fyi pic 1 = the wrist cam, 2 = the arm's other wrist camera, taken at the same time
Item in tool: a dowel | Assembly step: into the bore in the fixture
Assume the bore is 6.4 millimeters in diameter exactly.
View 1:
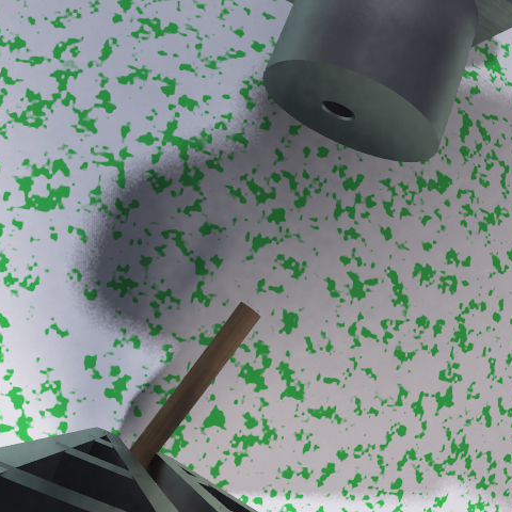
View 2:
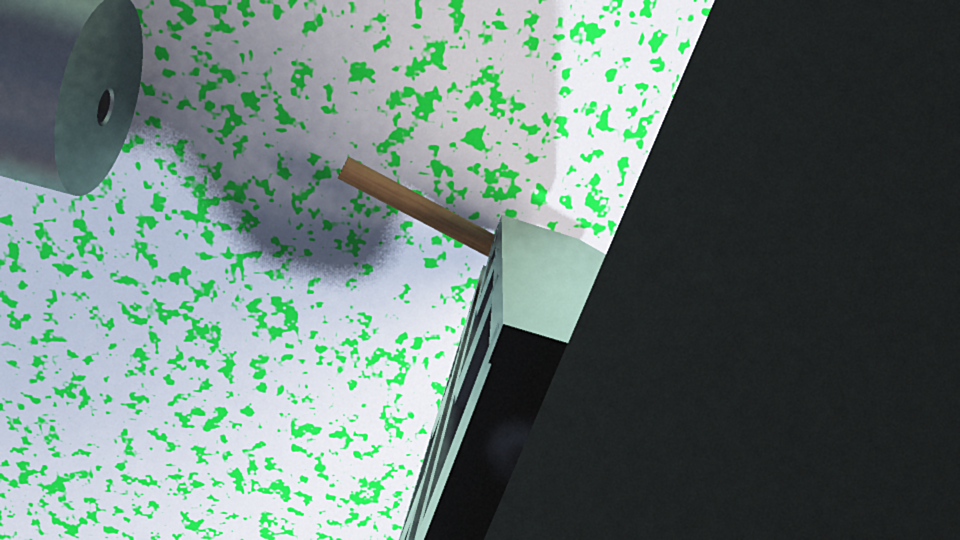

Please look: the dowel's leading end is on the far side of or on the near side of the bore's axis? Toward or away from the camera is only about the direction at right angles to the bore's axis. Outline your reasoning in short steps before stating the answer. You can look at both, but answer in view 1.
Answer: View 1: tip at [250, 309], bore at [337, 110]
View 2: tip at [343, 167], bore at [105, 107]
Let g be the gap along the axis, d the offset away from view 1's camera, and s the offset to the right in view 1
s ≈ -0.5 mm
In view 1 it looks 42.1 mm out along the axis: 0.92 g + 0.39 d = 42.1
In view 2 it looks -1.6 mm across the axis (down is positive): -0.55 d - 0.84 s = -1.6
Solving: g = 44.2 mm, d = 3.7 mm
Final answer: Far side

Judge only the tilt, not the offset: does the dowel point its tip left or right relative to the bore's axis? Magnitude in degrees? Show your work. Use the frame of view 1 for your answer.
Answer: Tip at [250, 309]
30 mm back along its center line: [160, 429]
If it were straight, that would be at [187, 444]
The difference has a component of 30.8 px left
At about 4.93 px/mm, that's 30.8 / 4.93 = 6.2 mm
Its rear end leans asin(6.2 / 30) = 12° that way, so its tip points right
Final answer: 12° right
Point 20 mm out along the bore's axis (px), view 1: [302, 197]
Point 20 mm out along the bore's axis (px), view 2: [215, 138]
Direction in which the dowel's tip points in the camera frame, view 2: [-0.86, -0.44, -0.26]
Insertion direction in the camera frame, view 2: [-0.95, -0.26, -0.19]
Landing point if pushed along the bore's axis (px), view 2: [114, 100]
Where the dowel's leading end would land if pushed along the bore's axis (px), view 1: [332, 116]
